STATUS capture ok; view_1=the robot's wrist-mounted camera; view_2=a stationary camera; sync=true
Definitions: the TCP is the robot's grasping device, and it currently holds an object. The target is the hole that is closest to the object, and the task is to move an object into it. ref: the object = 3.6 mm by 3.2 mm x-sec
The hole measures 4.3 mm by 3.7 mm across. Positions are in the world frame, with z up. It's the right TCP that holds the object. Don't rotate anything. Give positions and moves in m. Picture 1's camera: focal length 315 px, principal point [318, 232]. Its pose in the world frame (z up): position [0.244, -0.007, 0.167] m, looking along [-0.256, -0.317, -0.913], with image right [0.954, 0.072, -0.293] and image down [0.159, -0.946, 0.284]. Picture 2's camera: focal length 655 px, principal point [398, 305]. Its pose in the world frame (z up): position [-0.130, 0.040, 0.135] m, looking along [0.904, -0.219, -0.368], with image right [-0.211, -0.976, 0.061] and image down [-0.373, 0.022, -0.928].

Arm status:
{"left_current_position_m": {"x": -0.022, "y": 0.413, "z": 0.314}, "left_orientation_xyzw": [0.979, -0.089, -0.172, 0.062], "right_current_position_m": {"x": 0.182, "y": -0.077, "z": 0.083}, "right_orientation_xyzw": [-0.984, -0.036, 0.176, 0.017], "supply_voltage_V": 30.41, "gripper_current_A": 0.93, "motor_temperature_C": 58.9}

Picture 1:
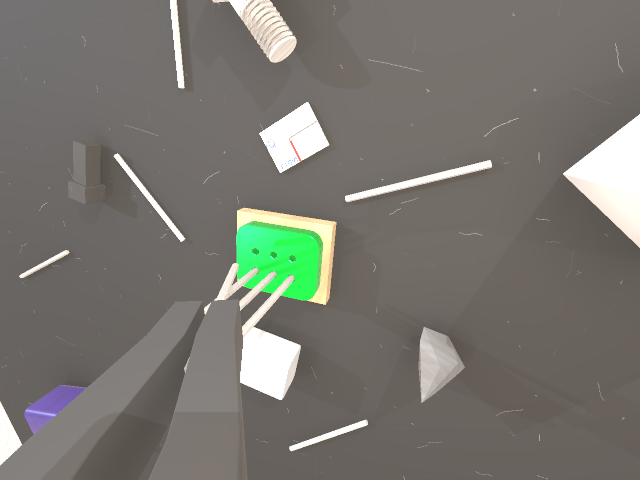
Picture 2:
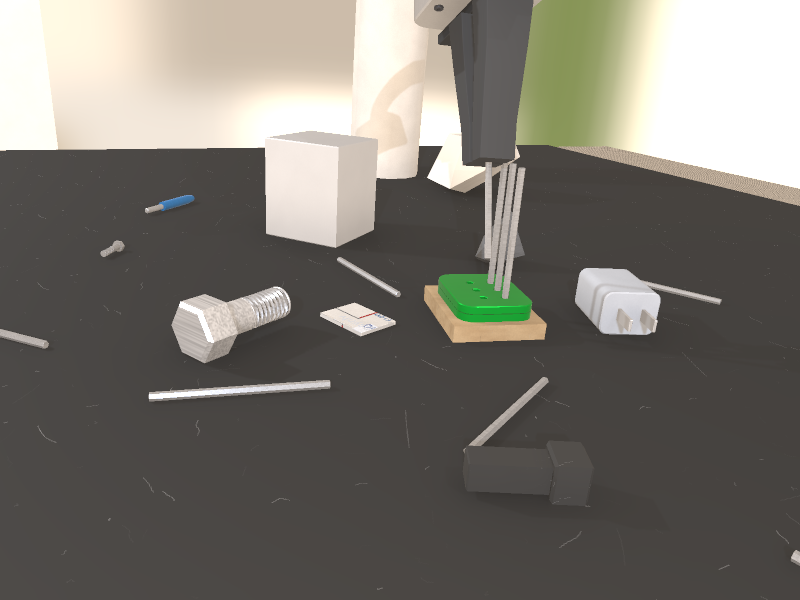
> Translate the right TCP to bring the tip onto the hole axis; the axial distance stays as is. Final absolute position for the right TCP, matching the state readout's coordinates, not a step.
{"x": 0.182, "y": -0.077, "z": 0.083}
